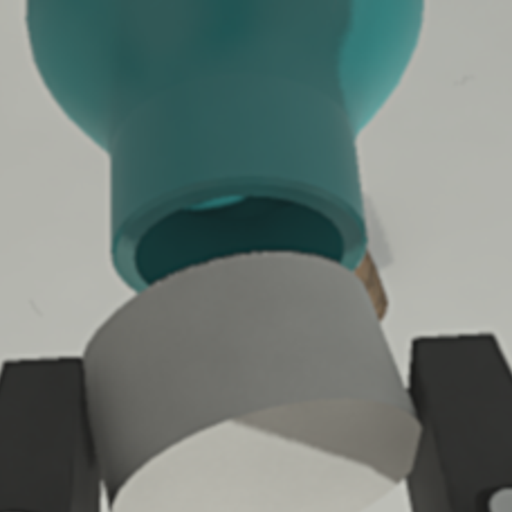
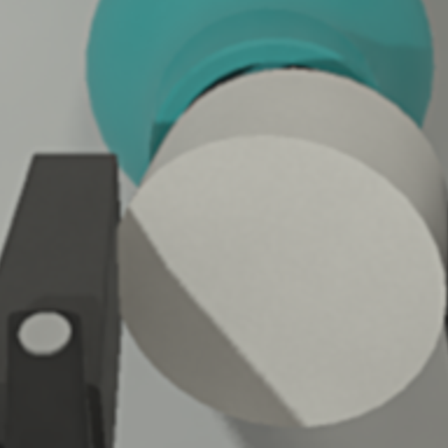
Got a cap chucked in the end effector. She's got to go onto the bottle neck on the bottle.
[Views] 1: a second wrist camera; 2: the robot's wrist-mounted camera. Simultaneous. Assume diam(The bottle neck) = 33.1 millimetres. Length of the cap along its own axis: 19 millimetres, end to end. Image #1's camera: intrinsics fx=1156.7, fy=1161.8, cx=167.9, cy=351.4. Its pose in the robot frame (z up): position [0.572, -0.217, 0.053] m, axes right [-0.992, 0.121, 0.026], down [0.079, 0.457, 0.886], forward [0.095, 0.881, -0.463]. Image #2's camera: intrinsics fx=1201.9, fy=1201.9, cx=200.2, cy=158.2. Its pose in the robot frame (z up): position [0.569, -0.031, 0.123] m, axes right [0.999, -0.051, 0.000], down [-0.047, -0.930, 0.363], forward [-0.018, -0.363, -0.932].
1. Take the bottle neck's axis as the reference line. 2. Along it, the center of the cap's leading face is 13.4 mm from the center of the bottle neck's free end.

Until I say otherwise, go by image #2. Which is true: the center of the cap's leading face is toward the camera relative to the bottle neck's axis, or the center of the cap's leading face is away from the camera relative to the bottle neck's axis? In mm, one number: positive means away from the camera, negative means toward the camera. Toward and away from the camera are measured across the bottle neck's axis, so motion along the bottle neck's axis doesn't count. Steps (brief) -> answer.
Image #2: leading end at x=298, y=208, bottle neck at x=273, y=159
Image #1: leading end at x=225, y=346, bottle neck at x=239, y=257
Let g be the gap along the axis, d the offset away from image #2's camera, and s the offset to the right in image #2
s ≈ 2.1 mm
In image #2 it looks 6.4 mm out along the axis: 0.37 g + 0.93 d - 0.02 s = 6.4
In image #1 it looks 10.8 mm out along the axis: 0.85 g - 0.52 d + 0.09 s = 10.8
Solving: g = 13.4 mm, d = 1.6 mm
Answer: +1.6
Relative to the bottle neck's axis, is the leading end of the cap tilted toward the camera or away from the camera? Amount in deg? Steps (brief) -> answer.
Leading end at x=298, y=208
10 mm back along its center line: x=286, y=247
If it were straight, that would be at x=304, y=242
The difference has a component of 2.6 px away from the camera
At about 7.82 px/mm, that's 2.6 / 7.82 = 0.3 mm
Its tail end leans asin(0.3 / 10) = 2° that way, so its leading end points toward the camera
Answer: toward, 2°
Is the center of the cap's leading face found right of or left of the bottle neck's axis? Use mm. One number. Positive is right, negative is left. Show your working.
Leading end at x=298, y=208, bottle neck at x=273, y=159
Gap along the axis ≈ 13.4 mm
Pushed straight on, it lands at x=290, y=167
Its miss has a component of 15.7 px right
Scale that way ≈ 7.51 px/mm
Offset = 15.7 / 7.51 = 2.1 mm
Answer: +2.1
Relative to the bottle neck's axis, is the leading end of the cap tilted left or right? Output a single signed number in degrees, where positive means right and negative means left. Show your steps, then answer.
Leading end at x=298, y=208
10 mm back along its center line: x=286, y=247
If it were straight, that would be at x=304, y=242
The difference has a component of 18.7 px left
At about 8.67 px/mm, that's 18.7 / 8.67 = 2.2 mm
Its tail end leans asin(2.2 / 10) = 13° that way, so its leading end points right
Answer: +13
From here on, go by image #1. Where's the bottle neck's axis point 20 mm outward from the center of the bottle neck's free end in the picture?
x=248, y=398
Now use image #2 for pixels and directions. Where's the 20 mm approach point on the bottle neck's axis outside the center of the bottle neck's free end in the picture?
x=282, y=221
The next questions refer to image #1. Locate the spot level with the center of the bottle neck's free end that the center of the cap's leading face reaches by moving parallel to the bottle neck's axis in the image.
x=220, y=253
